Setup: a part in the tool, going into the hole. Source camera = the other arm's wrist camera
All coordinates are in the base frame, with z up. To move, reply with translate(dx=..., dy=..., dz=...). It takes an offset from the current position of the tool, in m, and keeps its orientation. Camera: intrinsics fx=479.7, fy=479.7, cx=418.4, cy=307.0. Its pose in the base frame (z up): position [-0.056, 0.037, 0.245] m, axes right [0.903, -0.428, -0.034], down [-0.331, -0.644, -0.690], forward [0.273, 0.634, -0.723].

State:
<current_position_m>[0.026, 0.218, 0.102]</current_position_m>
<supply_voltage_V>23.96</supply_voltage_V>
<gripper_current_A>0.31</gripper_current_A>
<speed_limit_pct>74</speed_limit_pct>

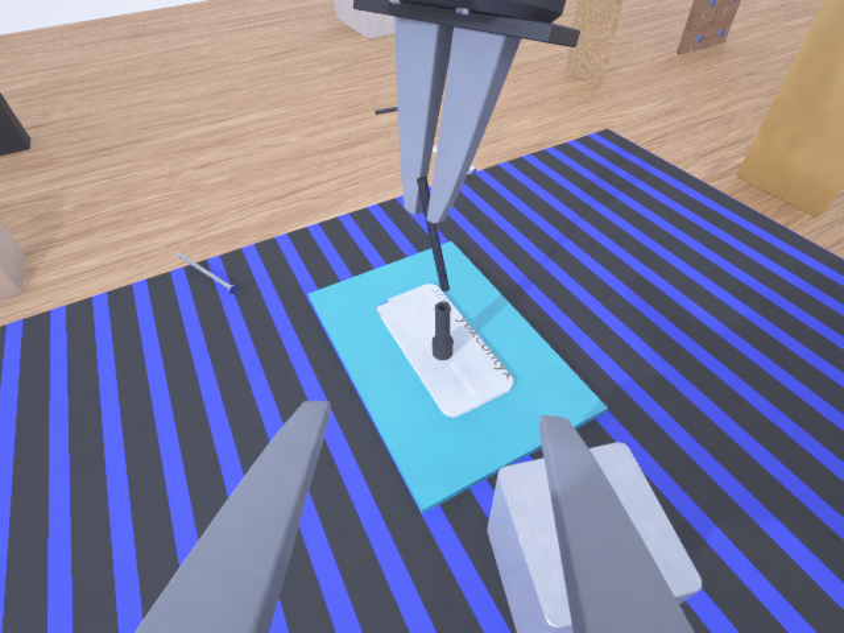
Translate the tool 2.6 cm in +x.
translate(dx=0.026, dy=0.000, dz=0.000)
